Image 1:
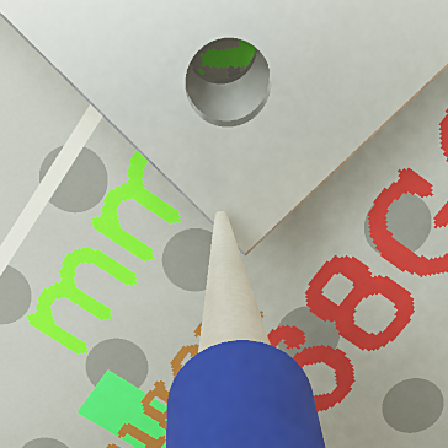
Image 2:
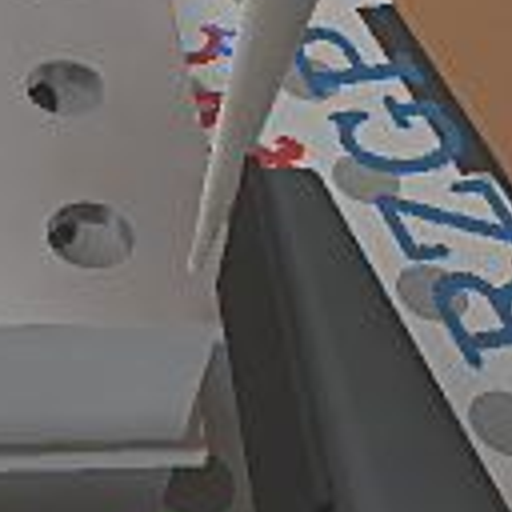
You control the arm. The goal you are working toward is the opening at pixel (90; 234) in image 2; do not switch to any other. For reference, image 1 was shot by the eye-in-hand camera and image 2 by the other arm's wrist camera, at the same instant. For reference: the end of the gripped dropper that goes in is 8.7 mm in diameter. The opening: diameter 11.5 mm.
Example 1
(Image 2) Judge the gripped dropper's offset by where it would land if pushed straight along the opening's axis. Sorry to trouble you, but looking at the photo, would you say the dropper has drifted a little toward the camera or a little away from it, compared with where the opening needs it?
toward

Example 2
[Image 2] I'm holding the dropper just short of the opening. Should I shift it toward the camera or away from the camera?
I should shift it away from the camera.
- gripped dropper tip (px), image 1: [221, 217]
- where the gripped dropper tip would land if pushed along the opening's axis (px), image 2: [184, 305]
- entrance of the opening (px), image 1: [228, 83]
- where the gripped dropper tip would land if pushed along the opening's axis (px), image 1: [219, 201]
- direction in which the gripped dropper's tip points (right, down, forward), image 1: [0.00, -0.51, 0.86]

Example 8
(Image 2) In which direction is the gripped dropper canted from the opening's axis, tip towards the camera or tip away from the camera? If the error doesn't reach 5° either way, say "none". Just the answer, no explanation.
none
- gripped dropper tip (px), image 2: [195, 268]
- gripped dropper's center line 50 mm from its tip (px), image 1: [237, 381]
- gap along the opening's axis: 7 mm
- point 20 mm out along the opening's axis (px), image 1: [234, 116]
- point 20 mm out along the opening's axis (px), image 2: [112, 129]
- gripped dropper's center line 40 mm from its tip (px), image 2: [270, 29]

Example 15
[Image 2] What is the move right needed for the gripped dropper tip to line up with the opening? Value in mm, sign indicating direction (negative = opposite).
-14

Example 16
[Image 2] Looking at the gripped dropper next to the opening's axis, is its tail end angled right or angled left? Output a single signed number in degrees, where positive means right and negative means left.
1

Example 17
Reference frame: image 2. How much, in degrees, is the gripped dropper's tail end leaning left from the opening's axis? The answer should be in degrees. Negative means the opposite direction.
-1
